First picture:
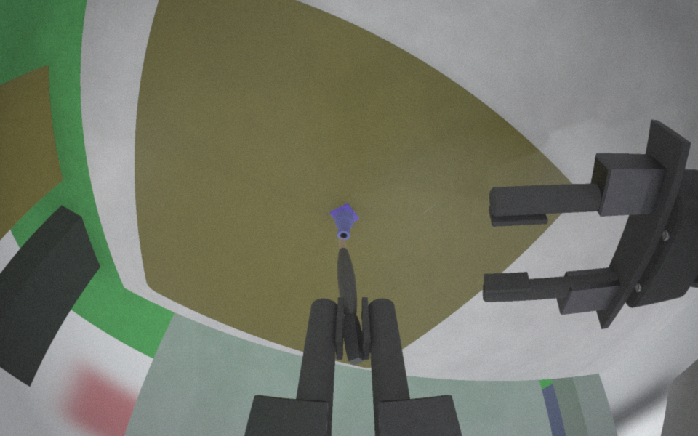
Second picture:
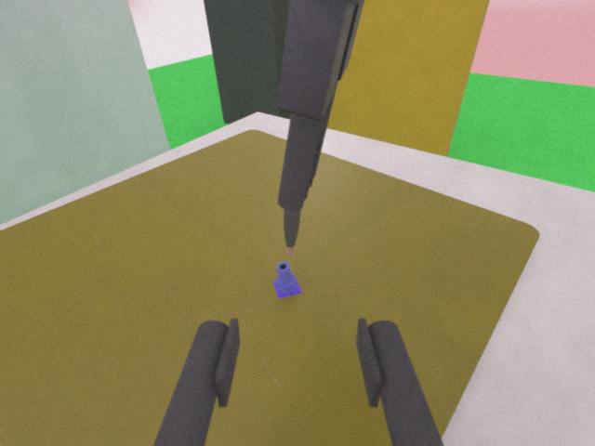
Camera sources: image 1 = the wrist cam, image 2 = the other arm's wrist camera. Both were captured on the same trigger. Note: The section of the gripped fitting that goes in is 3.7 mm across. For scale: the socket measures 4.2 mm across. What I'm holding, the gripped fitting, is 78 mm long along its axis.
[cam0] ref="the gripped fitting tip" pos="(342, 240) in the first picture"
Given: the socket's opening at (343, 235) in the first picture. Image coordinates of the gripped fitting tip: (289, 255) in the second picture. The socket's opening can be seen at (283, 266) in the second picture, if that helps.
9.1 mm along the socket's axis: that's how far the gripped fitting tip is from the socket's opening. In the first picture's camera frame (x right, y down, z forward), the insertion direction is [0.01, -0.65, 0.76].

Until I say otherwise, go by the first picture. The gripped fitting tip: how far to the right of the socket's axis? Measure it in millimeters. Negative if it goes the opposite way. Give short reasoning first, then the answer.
Tip at (342, 240), socket at (343, 235)
Gap along the axis ≈ 9.1 mm
Pushed straight in, it lands at (342, 229)
Its miss has a component of 1.3 px to the left
Scale that way ≈ 1.65 px/mm
Offset = 1.3 / 1.65 = 0.8 mm
Final answer: -0.8

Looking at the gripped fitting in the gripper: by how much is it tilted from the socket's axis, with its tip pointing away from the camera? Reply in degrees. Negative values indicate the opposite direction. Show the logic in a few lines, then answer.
If it were straight, the gripped fitting would be seen about 45° from end-on
It's seen about 34° from end-on
Its rear end leans 45 - 34 = 11° nearer to the camera, so its tip points further from the camera
Final answer: 11

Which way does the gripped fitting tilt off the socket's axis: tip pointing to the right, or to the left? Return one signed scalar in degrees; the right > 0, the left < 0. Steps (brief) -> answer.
Tip at (342, 240)
50 mm back along its center line: (349, 305)
If it were straight, that would be at (337, 317)
The difference has a component of 10.7 px to the right
At about 2.26 px/mm, that's 10.7 / 2.26 = 4.7 mm
Its rear end leans asin(4.7 / 50) = 5° that way, so its tip points to the left
Final answer: -5

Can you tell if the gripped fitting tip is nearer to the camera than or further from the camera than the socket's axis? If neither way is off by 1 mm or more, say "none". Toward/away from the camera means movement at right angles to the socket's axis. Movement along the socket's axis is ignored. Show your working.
The first picture: tip at (342, 240), socket at (343, 235)
The second picture: tip at (289, 255), socket at (283, 266)
Let g be the gap along the axis, d the offset away from the first picture's camera, and s the offset to the right in the first picture
s ≈ -0.8 mm
In the first picture it looks 2.8 mm out along the axis: 0.7 g + 0.72 d = 2.8
In the second picture it looks 4.7 mm across the axis (right is positive): -0.88 d - 0.47 s = 4.7
Solving: g = 9.1 mm, d = -4.9 mm
Final answer: Nearer
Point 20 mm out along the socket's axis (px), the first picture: (342, 260)
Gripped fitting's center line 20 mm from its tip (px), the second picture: (291, 233)
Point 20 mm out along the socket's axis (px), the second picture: (278, 241)
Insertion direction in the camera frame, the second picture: [0.10, 0.78, 0.62]
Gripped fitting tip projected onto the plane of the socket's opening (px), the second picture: (291, 266)
